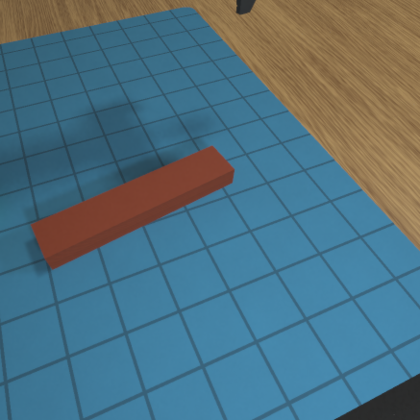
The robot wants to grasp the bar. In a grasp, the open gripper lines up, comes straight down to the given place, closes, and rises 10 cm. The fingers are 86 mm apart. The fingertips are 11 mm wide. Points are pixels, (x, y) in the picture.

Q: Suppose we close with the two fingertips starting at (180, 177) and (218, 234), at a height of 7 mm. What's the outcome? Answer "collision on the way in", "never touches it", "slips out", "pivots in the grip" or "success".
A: collision on the way in
